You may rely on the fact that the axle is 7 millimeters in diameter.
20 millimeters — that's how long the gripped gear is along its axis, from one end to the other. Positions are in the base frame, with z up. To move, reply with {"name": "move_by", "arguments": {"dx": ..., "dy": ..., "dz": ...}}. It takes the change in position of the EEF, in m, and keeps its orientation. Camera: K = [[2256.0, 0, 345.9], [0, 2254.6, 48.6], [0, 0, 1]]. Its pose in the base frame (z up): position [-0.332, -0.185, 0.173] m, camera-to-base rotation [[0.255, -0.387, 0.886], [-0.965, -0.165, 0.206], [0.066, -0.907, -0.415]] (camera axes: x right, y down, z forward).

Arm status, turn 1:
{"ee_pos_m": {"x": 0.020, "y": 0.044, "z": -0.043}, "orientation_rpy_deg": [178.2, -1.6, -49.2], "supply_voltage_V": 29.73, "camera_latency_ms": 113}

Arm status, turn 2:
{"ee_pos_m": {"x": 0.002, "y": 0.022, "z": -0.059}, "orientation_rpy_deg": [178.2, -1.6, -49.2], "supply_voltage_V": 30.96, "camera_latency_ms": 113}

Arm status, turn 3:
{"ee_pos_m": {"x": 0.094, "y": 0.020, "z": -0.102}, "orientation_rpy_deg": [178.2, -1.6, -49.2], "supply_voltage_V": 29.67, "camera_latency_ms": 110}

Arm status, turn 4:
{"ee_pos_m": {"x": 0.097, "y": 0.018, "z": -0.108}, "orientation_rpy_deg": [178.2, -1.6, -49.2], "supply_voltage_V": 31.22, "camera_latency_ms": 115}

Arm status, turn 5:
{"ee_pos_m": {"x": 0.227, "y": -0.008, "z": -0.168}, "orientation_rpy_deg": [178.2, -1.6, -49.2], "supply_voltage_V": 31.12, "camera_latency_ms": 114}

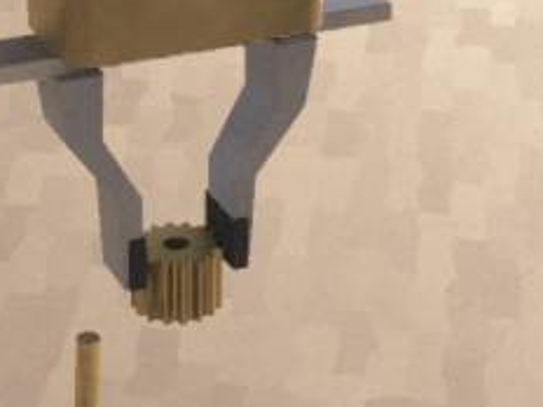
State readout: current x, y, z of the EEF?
{"x": 0.227, "y": -0.008, "z": -0.168}

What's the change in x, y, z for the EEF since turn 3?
{"x": 0.133, "y": -0.028, "z": -0.066}
